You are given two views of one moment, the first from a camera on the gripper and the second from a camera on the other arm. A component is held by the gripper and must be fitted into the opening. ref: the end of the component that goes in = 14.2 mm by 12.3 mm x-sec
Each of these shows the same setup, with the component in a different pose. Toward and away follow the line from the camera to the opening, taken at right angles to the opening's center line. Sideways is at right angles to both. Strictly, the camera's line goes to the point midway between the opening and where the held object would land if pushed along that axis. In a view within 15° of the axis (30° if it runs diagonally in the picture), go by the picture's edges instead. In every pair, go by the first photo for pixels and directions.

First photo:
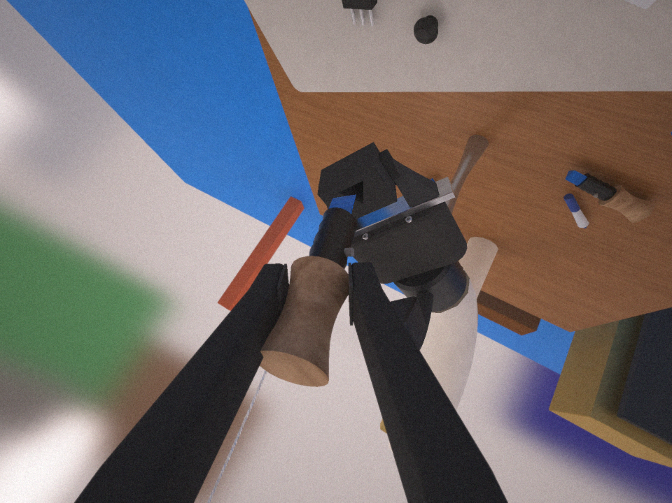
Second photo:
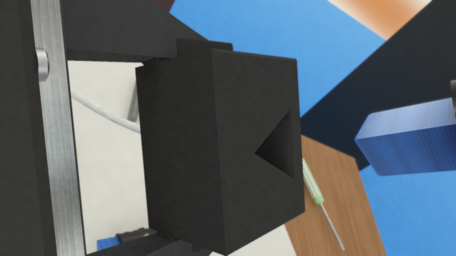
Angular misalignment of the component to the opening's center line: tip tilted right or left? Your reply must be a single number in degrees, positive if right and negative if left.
10.2
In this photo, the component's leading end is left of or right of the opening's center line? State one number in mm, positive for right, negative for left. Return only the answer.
-4
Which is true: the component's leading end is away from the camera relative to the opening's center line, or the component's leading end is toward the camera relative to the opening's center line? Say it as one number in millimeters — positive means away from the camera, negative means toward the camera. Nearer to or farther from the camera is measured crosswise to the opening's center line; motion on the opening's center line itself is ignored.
-6
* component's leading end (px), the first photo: [346, 201]
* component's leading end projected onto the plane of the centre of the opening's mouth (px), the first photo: [347, 183]
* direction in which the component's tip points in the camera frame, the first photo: [0.24, -0.73, 0.64]

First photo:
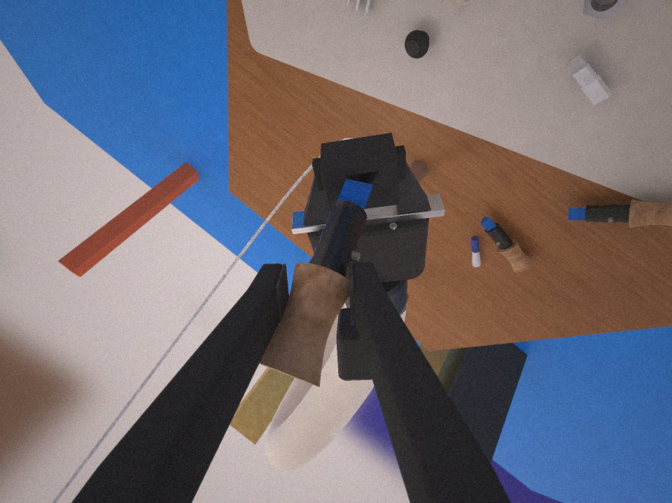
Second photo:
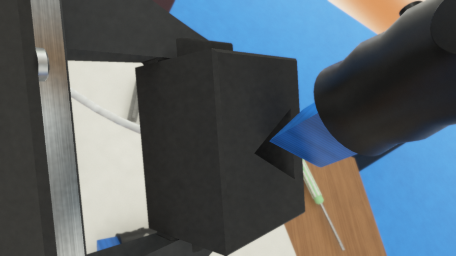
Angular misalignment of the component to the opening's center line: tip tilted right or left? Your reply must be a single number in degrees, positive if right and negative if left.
22.0
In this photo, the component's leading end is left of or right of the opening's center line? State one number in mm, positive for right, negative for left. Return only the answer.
-2
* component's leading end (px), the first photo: [359, 186]
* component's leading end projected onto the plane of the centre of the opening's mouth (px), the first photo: [359, 181]
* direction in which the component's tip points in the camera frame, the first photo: [0.34, -0.85, 0.40]

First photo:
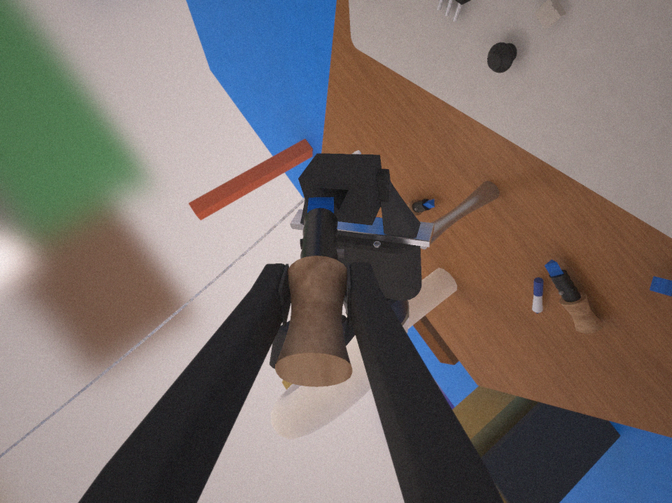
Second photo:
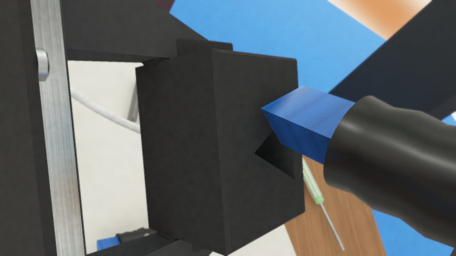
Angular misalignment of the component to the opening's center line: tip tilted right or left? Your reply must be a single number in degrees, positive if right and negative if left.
-18.3
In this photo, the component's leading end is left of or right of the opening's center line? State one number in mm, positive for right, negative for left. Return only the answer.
-5
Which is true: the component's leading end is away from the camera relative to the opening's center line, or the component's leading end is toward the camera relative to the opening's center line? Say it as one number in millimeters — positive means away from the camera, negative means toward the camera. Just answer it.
7
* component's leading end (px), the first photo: [321, 202]
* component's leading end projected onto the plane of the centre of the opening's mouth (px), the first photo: [323, 199]
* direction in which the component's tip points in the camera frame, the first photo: [0.01, -0.73, 0.69]
